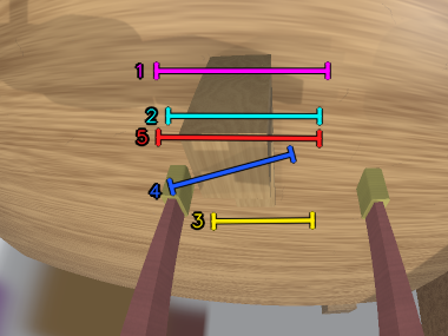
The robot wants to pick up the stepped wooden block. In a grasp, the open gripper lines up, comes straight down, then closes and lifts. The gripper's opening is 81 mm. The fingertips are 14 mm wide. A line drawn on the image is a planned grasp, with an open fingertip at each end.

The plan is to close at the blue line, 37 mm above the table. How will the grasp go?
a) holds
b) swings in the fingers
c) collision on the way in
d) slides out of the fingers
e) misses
d
